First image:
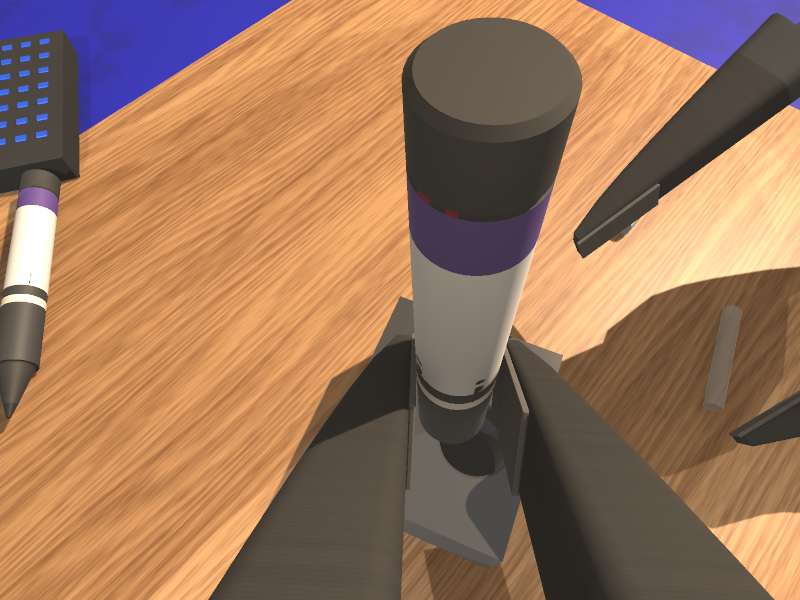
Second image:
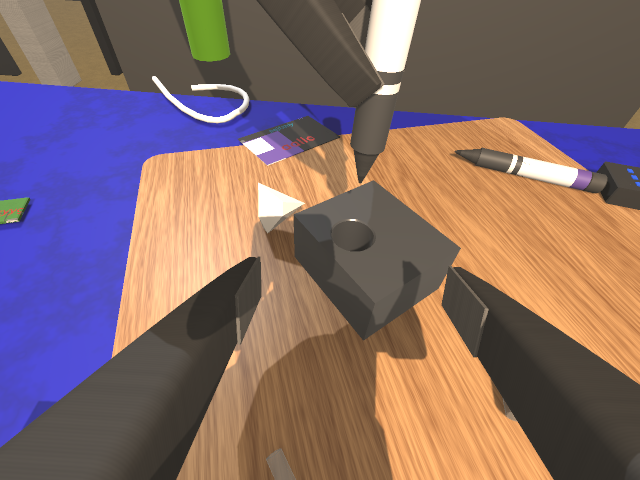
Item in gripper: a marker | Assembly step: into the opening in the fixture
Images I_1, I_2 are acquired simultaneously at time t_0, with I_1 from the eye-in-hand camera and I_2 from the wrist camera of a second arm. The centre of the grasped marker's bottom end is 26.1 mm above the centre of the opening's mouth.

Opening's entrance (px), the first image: (475, 438)
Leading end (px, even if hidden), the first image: (448, 434)
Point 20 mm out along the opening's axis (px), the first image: (483, 421)
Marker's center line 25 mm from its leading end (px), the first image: (452, 405)
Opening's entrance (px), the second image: (353, 234)
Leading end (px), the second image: (360, 182)
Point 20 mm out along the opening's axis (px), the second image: (357, 207)
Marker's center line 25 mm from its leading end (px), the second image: (369, 137)
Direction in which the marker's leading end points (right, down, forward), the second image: [-0.08, 0.70, 0.71]
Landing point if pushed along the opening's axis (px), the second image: (354, 219)
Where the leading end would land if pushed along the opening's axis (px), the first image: (442, 455)

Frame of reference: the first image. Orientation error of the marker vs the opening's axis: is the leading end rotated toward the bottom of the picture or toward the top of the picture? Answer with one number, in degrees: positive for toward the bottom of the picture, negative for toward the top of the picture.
1

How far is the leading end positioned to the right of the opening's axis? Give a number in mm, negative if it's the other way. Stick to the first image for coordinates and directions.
-11.0

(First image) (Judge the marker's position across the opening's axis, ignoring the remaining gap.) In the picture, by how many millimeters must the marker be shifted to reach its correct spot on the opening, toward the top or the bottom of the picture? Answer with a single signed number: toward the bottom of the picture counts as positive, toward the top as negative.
-5.3 mm

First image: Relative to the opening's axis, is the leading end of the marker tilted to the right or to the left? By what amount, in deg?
3 degrees right

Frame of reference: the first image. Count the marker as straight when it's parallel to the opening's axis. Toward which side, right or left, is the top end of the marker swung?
left
